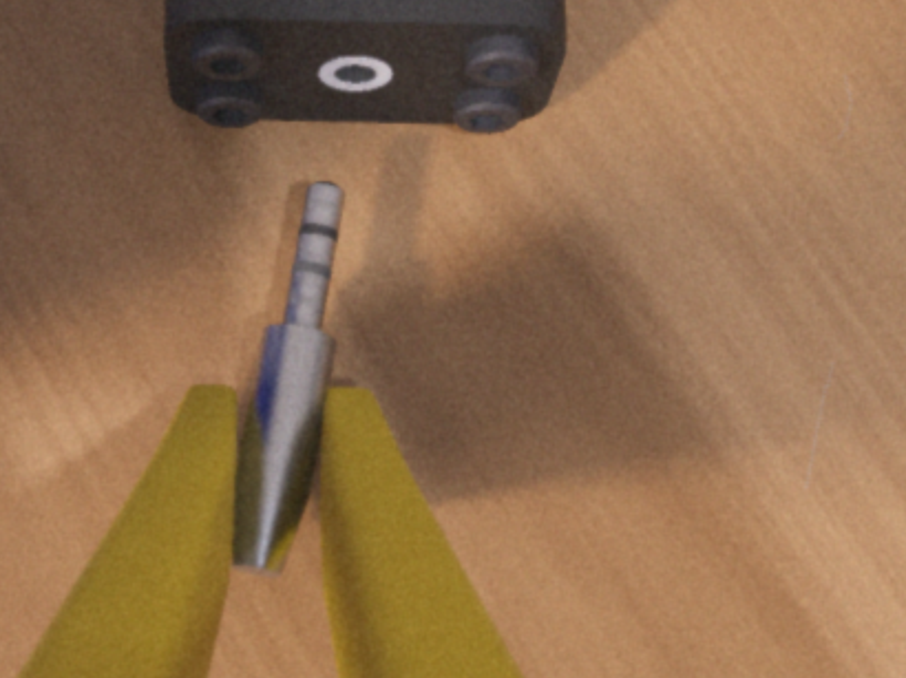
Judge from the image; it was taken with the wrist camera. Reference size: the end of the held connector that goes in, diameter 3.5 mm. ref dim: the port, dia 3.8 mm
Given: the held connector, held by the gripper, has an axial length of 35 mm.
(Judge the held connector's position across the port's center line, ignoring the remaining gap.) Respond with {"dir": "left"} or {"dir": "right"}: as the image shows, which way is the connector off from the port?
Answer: {"dir": "left"}
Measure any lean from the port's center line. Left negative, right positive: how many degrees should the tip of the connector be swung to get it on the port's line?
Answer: -9°
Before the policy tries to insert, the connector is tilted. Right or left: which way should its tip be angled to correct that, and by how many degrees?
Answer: Left, 9 degrees
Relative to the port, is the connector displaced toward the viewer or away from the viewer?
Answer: Away from the viewer
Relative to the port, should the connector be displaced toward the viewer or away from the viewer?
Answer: Toward the viewer
